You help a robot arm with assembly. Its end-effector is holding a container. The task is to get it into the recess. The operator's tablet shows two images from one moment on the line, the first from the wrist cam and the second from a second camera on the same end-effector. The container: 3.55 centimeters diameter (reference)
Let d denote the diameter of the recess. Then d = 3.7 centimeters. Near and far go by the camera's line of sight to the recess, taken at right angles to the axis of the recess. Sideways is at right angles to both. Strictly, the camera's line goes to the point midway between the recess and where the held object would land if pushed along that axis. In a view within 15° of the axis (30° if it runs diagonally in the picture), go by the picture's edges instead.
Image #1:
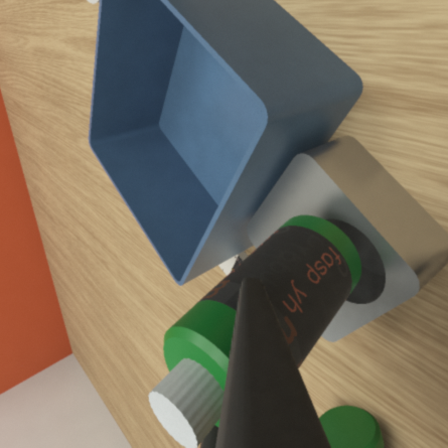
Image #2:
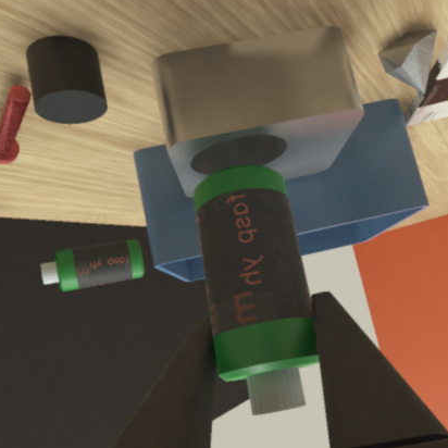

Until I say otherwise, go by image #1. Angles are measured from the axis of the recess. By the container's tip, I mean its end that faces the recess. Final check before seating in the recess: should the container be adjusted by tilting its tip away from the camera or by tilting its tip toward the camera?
It should be adjusted by tilting its tip 4° toward the camera.
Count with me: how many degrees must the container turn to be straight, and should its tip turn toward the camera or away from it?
4 degrees, toward the camera.
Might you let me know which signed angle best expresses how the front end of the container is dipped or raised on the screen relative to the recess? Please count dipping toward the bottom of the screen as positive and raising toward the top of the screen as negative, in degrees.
-10°
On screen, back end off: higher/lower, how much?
Lower, 10°
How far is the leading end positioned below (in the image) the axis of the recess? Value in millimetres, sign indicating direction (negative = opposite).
-8
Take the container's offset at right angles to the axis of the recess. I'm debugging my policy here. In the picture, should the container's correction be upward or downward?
Downward
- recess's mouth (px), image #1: (343, 261)
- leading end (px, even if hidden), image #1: (319, 252)
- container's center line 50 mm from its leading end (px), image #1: (245, 336)
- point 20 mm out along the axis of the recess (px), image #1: (311, 284)
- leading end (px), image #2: (238, 185)
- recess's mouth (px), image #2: (239, 156)
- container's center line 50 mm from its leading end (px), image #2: (261, 312)
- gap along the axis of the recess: 9 mm
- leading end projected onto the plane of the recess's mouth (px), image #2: (233, 164)
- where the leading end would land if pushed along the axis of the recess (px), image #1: (332, 243)
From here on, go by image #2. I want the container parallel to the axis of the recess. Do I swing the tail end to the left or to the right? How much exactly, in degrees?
right, 2°
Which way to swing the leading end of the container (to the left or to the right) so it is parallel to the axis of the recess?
left
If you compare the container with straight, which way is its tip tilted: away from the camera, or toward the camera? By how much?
Away from the camera, 11 degrees
